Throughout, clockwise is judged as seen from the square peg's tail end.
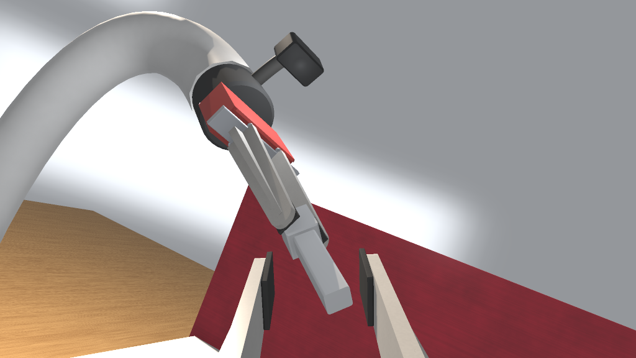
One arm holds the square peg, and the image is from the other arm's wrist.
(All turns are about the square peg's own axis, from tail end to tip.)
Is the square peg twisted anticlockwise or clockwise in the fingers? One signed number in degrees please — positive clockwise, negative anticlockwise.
-29

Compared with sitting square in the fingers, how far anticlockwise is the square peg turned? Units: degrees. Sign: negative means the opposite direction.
29
